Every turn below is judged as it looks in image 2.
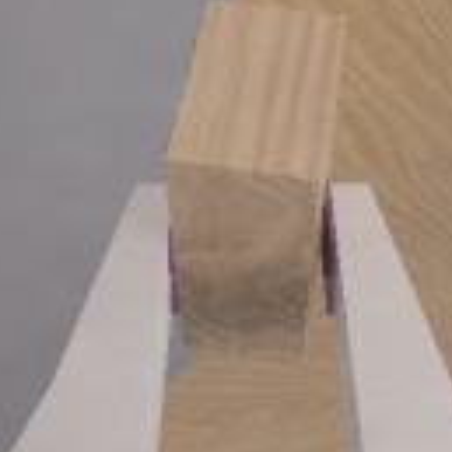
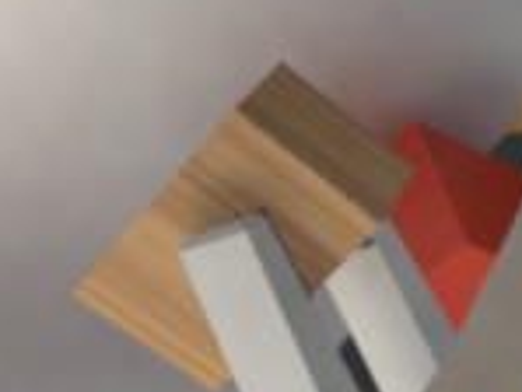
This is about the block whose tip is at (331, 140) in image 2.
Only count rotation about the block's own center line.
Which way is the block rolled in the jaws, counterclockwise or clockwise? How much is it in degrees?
9.5° counterclockwise
